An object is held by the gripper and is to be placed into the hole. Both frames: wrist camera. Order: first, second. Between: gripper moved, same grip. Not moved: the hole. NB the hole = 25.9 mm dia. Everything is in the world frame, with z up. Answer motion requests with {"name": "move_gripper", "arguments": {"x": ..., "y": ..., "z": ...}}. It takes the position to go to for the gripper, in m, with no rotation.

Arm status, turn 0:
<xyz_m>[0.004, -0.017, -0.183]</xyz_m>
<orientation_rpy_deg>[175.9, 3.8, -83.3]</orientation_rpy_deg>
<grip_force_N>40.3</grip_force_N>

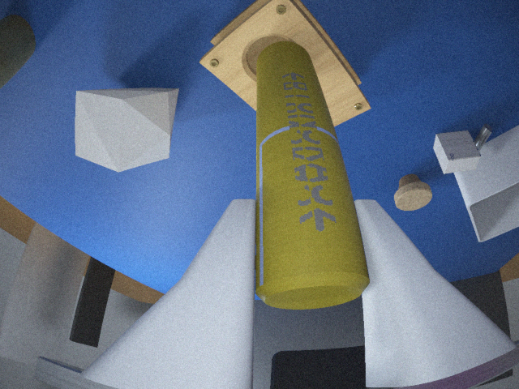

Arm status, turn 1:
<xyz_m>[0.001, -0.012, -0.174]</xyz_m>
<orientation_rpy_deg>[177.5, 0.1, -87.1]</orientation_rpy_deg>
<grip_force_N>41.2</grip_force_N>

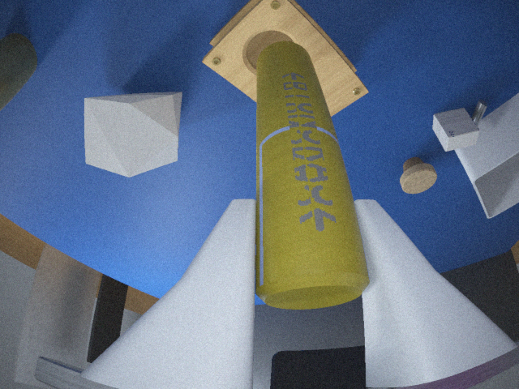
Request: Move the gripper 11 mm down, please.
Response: {"name": "move_gripper", "arguments": {"x": 0.001, "y": -0.012, "z": -0.185}}
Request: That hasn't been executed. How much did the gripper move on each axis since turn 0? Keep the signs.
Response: [-0.003, 0.005, 0.009]
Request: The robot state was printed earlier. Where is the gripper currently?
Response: [0.001, -0.012, -0.174]
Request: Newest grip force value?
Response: 41.2 N
